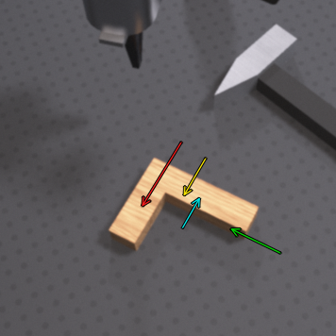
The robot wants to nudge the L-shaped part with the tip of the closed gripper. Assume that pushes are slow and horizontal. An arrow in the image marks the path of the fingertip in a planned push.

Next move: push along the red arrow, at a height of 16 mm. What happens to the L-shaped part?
It slides, and turns counterclockwise by about 35° (seen from above).
